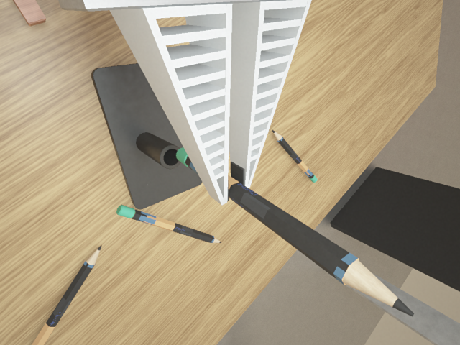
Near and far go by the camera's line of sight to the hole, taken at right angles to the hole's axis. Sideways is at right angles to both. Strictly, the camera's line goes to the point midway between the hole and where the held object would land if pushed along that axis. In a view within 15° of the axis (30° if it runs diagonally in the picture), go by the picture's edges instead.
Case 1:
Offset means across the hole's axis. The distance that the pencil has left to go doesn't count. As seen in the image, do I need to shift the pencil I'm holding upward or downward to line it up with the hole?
downward
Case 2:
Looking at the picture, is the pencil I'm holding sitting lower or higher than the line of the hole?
higher
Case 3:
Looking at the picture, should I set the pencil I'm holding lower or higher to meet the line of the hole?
lower
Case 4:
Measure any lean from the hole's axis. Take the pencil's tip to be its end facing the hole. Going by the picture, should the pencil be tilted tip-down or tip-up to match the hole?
tip-down
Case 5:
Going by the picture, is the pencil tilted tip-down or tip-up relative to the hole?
tip-up
